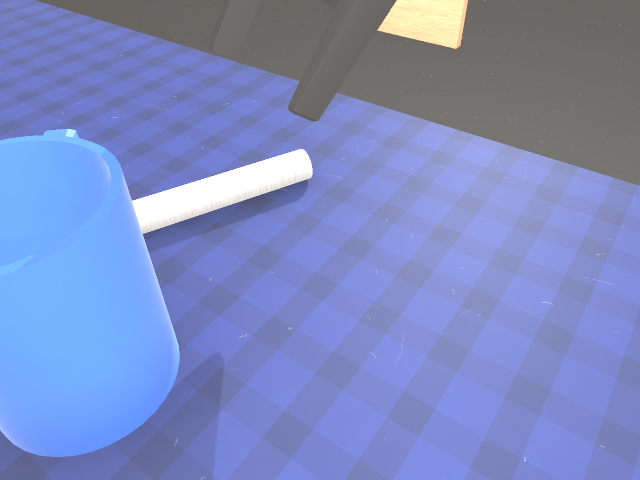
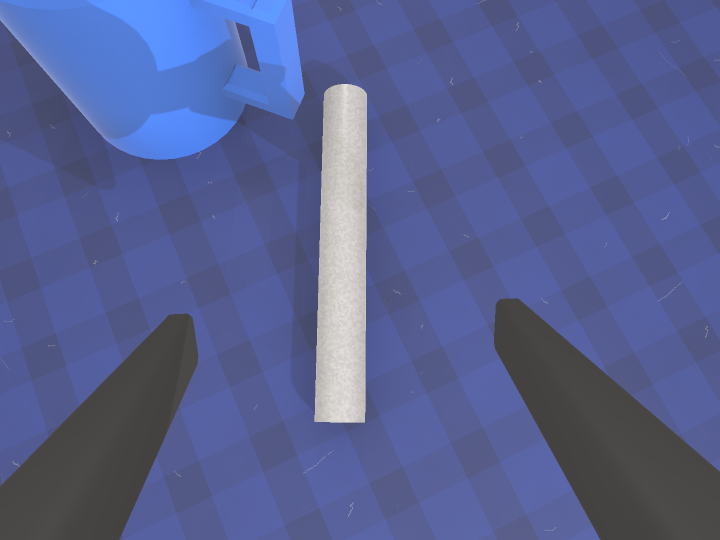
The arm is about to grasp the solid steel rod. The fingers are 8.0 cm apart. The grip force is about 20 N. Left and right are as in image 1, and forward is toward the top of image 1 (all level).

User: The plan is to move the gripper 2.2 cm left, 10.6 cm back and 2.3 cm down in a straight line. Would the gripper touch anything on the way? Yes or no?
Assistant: No
